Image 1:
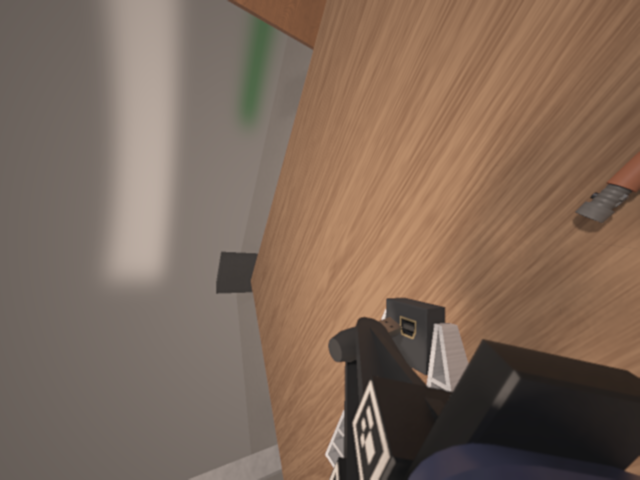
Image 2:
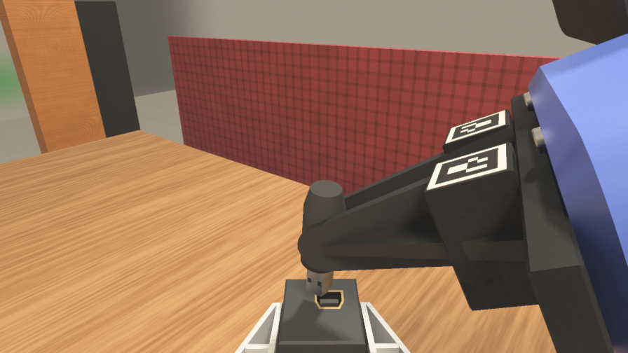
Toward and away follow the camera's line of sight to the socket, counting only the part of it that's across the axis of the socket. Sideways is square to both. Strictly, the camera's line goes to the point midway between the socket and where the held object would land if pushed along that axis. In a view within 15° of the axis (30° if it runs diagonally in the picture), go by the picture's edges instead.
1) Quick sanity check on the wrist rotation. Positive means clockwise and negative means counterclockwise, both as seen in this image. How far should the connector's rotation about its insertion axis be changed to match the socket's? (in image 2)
-23°
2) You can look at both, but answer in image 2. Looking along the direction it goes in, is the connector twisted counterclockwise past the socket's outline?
No.
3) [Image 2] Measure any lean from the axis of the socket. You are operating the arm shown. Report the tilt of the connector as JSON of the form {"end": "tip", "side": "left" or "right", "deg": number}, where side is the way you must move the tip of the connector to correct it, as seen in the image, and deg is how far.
{"end": "tip", "side": "right", "deg": 4}
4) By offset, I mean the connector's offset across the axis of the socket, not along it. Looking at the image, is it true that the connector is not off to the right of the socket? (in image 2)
Yes
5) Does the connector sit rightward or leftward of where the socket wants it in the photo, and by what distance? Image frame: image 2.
Leftward, 4 mm
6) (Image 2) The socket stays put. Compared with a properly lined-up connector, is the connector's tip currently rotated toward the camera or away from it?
The tip is rotated 6° away from the camera.
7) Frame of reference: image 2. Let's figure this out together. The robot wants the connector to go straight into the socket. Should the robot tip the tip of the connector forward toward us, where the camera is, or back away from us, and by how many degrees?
Forward toward us, 6 degrees.
